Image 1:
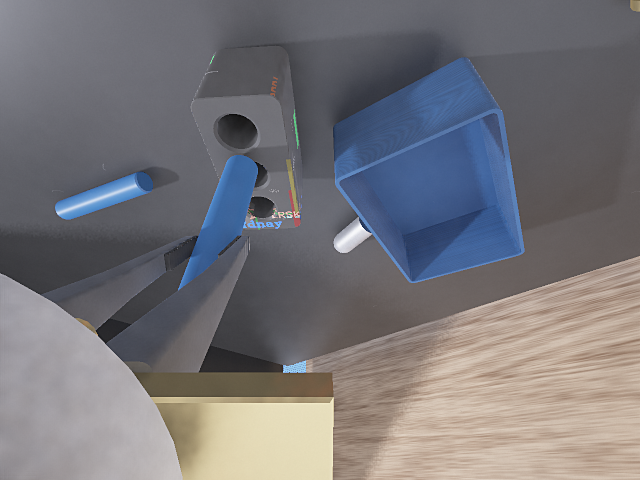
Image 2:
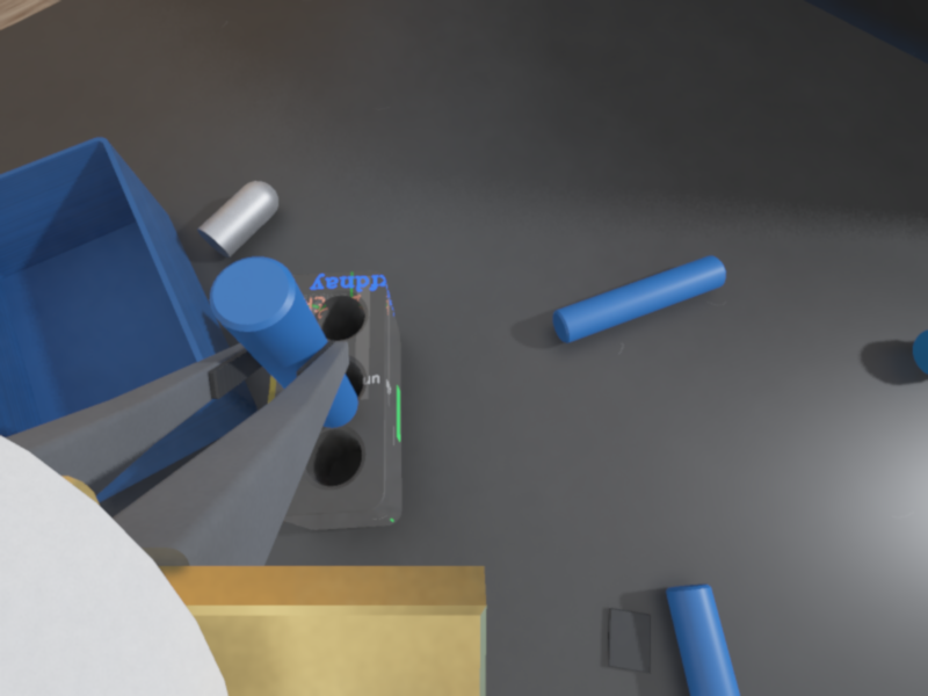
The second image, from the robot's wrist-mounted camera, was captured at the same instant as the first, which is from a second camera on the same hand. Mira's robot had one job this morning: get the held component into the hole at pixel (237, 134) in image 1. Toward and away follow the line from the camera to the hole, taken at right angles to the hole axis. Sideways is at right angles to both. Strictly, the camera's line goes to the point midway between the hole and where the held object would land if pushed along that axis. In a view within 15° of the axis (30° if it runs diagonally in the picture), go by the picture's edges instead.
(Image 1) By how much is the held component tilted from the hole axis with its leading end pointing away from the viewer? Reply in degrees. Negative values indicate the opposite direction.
1
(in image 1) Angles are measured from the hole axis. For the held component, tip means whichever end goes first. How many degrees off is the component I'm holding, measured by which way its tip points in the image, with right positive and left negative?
3°
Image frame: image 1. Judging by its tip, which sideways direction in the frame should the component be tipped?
Left
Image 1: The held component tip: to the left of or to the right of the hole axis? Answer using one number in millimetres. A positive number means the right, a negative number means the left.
7
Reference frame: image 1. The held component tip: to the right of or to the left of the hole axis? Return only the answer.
right
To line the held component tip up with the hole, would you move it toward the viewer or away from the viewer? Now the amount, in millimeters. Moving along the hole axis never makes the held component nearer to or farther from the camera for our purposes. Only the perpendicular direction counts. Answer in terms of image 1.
toward, 18 mm
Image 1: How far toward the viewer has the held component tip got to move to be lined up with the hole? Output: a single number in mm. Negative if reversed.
18
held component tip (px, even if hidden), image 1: [242, 167]
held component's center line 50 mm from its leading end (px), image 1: [222, 230]
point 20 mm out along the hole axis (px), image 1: [231, 157]
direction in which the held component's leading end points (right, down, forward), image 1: [0.04, -0.77, 0.64]
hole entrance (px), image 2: [332, 456]
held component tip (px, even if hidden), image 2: [334, 405]
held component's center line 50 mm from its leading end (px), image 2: [303, 362]
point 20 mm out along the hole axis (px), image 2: [319, 444]
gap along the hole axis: 5 mm
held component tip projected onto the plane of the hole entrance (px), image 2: [337, 408]
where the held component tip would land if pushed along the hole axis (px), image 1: [243, 161]
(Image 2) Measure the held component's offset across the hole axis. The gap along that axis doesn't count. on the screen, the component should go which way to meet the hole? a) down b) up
a
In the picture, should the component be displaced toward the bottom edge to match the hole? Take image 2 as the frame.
Yes
